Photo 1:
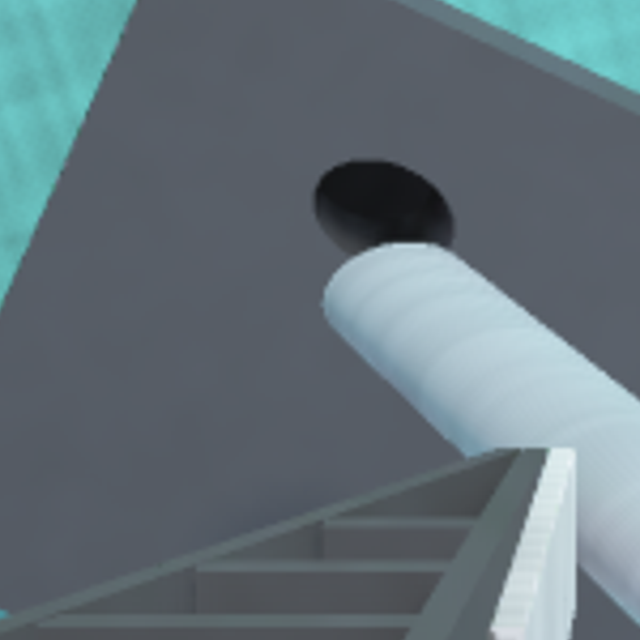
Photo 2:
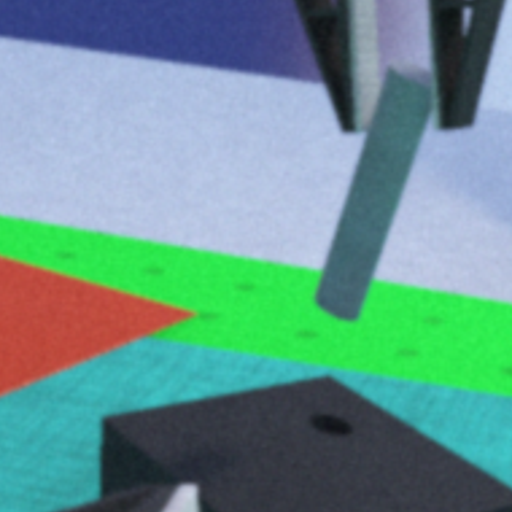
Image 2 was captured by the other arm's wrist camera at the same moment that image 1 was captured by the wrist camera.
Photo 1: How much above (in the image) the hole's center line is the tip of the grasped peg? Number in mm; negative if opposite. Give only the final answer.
-0.4
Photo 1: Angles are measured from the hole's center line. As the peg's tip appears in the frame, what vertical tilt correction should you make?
Tip tilted down
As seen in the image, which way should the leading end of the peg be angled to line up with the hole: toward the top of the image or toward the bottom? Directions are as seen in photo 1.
bottom
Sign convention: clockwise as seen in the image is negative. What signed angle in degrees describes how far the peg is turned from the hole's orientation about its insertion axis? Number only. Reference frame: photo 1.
26
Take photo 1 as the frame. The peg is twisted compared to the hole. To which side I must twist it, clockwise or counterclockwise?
Clockwise
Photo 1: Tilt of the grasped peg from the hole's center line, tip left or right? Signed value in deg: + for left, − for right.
17
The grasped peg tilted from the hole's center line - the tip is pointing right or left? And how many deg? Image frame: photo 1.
Left, 17°
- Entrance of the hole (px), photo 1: (384, 215)
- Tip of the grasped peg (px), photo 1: (397, 294)
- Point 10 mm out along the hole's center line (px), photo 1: (392, 238)
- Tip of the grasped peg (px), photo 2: (336, 307)
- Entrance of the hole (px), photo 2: (330, 424)
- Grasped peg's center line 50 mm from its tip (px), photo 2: (402, 109)
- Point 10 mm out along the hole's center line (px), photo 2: (334, 384)
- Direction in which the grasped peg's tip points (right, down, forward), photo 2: [-0.29, 0.77, 0.57]
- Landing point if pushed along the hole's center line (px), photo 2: (326, 424)
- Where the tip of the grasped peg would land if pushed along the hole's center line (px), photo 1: (374, 219)
